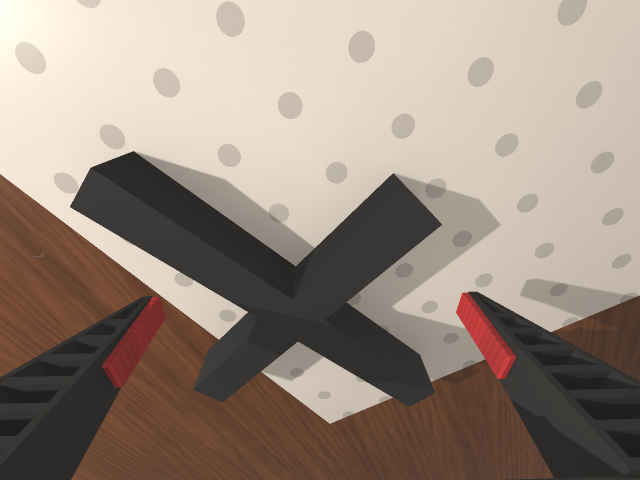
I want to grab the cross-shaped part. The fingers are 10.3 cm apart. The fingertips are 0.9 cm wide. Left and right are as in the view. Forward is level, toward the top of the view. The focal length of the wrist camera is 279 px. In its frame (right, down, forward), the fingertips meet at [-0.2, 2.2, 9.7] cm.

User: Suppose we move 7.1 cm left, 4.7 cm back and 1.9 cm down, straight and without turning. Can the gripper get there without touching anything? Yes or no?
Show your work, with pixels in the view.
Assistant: Path of the gripper's tip: [312, 304] to [167, 353]
Height above the table: 2.8 cm to 0.9 cm
After 4.2 cm, a finger hits the cross-shaped part at [356, 342].
Answer: No

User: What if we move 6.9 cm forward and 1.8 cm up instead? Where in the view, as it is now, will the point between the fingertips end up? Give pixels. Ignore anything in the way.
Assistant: [308, 69]

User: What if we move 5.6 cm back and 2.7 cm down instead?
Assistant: [313, 348]
